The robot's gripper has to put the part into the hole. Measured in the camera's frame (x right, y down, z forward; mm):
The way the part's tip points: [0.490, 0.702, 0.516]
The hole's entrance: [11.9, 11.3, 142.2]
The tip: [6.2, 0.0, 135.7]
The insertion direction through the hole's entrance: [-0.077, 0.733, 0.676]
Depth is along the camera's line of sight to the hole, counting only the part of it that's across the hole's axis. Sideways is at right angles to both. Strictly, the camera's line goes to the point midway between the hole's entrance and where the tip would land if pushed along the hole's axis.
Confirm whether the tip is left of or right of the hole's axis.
Left
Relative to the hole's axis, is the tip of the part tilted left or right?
Right
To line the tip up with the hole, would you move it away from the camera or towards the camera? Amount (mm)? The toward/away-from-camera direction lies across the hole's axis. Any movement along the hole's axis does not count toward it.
Towards, 1.7 mm
